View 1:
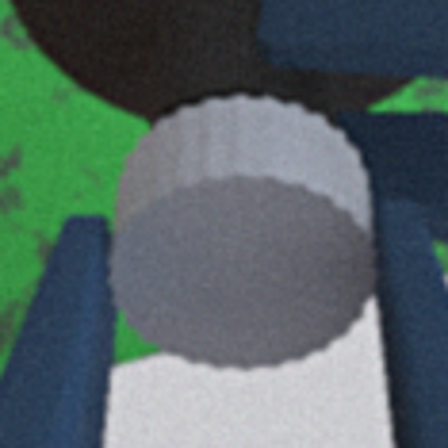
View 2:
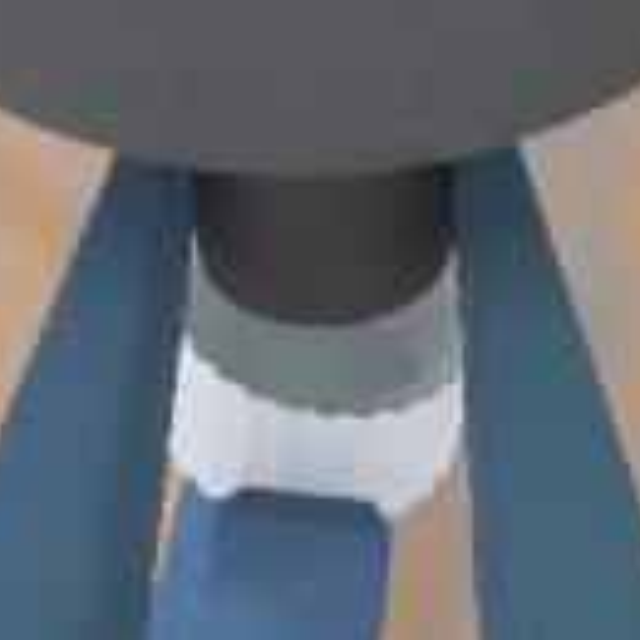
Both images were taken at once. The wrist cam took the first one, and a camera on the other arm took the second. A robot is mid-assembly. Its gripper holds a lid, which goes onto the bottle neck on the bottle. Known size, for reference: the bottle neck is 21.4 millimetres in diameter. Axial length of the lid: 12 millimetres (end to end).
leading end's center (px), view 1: (243, 196)
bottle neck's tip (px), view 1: (243, 154)
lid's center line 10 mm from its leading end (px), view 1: (243, 262)
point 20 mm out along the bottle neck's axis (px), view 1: (243, 305)
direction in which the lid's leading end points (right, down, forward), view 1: [-0.03, -0.55, 0.84]
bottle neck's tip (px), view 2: (325, 240)
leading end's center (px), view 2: (326, 298)
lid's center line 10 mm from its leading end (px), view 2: (310, 386)
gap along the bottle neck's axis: 6.1 mm
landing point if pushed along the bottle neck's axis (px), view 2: (324, 240)
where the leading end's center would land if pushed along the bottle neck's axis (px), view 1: (243, 153)
